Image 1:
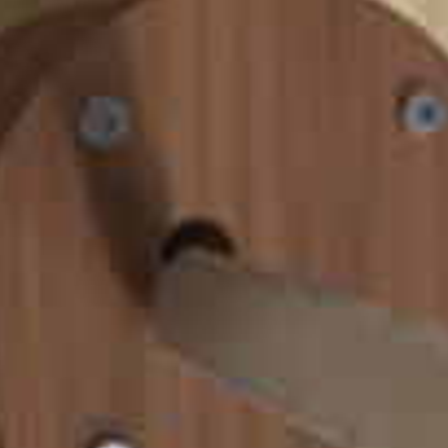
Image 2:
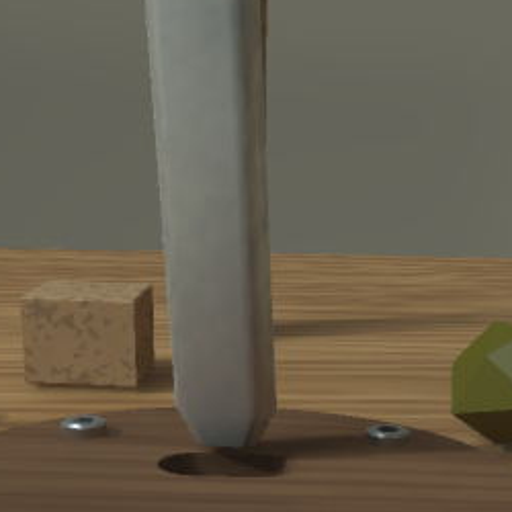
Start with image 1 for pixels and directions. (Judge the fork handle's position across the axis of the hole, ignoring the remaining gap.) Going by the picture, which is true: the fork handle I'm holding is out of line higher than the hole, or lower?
lower

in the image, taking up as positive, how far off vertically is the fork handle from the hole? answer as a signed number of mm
-1.6 mm

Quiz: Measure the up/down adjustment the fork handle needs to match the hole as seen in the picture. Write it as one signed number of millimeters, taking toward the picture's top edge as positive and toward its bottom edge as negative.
+1.6 mm

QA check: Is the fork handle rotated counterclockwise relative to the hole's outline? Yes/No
No

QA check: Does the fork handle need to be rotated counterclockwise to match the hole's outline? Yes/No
Yes

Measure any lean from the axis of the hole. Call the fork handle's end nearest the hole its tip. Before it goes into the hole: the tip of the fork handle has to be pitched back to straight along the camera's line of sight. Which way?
Away from the lens

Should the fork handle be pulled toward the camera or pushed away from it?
pushed

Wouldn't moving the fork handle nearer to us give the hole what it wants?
No

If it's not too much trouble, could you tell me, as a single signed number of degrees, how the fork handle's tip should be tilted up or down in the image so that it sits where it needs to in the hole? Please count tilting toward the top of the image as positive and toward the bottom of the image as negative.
-2°

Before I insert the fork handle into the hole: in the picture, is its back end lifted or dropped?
Dropped
